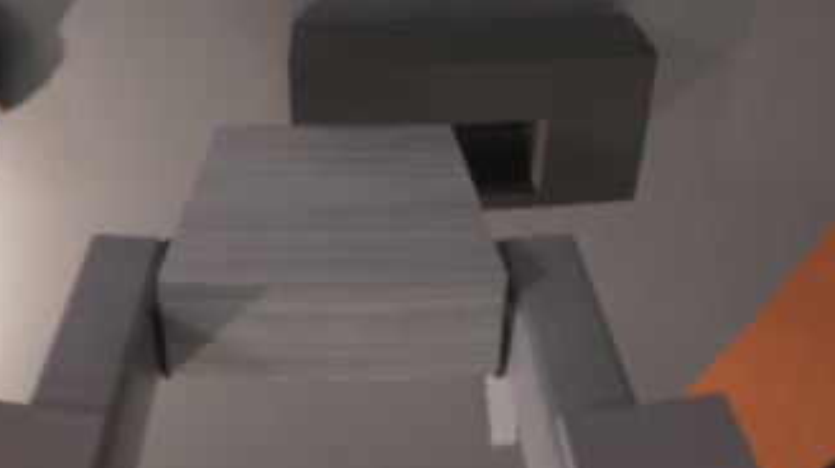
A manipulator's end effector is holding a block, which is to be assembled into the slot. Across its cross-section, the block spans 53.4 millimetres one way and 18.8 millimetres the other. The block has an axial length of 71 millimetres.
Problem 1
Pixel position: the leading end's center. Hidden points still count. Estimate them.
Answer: (333, 162)
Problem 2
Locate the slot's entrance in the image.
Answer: (434, 161)
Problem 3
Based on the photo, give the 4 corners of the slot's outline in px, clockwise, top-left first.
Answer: (329, 131), (539, 125), (532, 186), (330, 194)
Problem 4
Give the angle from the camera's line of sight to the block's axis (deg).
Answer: 22°
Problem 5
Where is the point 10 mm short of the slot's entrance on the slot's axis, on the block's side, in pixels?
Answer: (438, 182)
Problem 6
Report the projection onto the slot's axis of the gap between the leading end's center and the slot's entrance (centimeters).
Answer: 1.88 cm
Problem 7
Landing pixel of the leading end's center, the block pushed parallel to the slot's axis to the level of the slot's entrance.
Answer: (333, 121)
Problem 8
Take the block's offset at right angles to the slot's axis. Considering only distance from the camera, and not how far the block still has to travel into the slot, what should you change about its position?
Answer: Move it farther from the camera
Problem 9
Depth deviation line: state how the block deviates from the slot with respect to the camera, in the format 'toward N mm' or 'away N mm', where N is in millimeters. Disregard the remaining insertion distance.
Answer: toward 15.2 mm
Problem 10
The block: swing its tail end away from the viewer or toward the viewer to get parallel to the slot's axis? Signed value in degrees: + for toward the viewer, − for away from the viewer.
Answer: -11
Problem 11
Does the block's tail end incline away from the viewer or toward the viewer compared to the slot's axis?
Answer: Toward
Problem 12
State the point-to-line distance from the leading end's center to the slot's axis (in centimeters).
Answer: 2.88 cm
